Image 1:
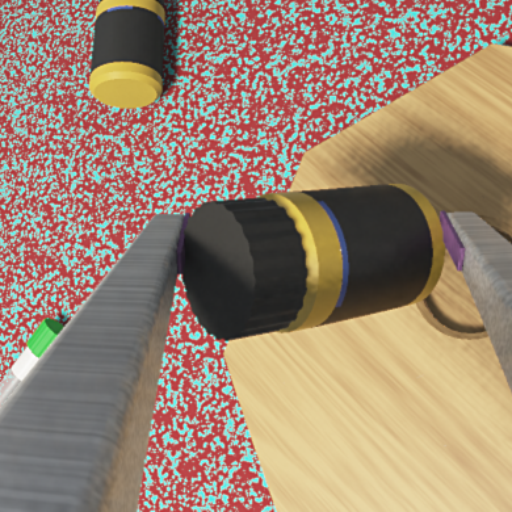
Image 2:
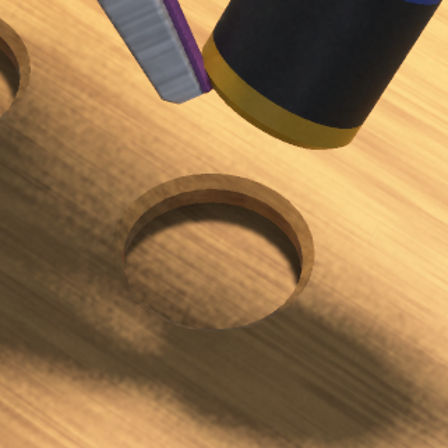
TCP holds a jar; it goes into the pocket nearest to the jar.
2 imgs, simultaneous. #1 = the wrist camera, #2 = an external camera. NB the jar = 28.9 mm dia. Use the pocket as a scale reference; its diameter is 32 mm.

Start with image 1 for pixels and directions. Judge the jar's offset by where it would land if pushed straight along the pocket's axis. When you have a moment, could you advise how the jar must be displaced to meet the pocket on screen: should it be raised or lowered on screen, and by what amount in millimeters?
Lowered, 1.6 mm

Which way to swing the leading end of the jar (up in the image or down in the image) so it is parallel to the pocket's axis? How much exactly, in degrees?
down, 14°

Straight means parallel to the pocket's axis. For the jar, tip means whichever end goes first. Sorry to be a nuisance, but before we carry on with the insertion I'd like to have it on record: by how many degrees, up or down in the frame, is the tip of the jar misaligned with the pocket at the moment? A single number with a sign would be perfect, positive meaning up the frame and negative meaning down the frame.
+14°
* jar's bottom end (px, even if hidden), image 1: [404, 243]
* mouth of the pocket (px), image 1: [472, 276]
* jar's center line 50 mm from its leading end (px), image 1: [224, 270]
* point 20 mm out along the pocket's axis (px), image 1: [457, 261]
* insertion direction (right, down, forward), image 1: [0.45, 0.38, 0.81]
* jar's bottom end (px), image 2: [272, 102]
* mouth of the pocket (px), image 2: [213, 250]
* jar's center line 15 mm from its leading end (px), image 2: [317, 29]
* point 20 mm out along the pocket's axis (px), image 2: [216, 176]
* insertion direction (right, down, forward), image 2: [-0.02, 0.60, 0.80]
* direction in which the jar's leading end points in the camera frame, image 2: [-0.48, 0.74, 0.47]
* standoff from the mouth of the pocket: 39.1 mm
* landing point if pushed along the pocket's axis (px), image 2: [262, 252]
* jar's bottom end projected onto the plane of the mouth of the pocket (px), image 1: [442, 275]
